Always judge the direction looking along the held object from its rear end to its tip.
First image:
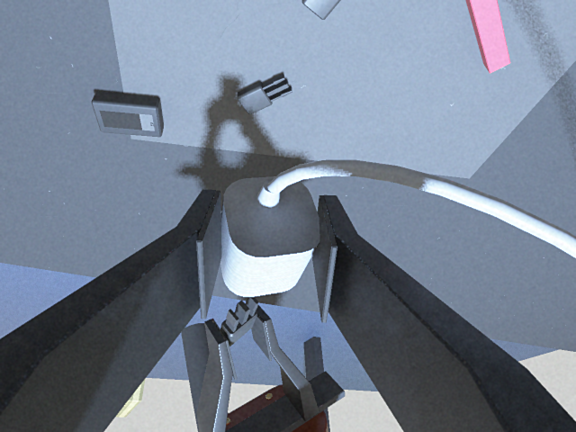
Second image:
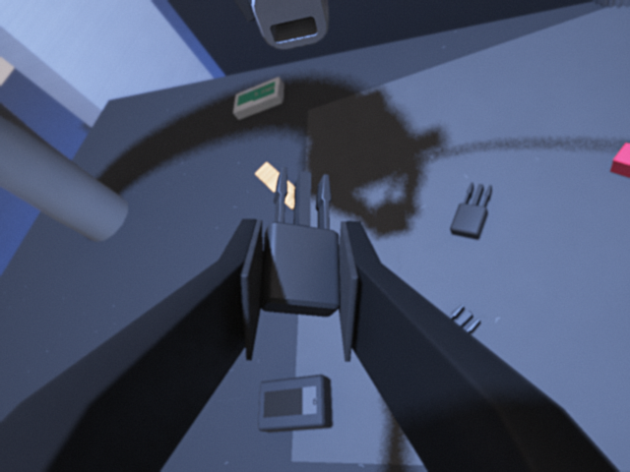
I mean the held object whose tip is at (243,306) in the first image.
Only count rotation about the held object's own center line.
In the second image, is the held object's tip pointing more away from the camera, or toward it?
away

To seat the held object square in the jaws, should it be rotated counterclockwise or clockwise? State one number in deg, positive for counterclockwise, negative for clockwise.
15
